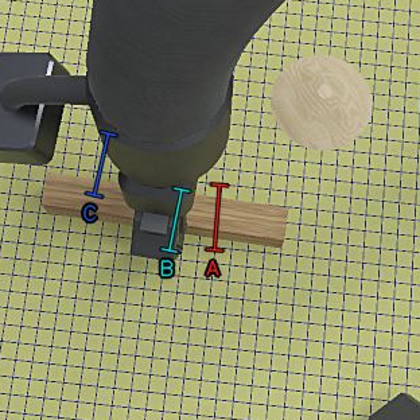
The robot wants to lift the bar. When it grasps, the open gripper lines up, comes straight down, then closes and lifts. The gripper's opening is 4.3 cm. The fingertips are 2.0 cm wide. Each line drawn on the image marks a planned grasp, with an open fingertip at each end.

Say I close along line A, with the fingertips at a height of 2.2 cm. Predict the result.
It's held firmly, and lifts cleanly.
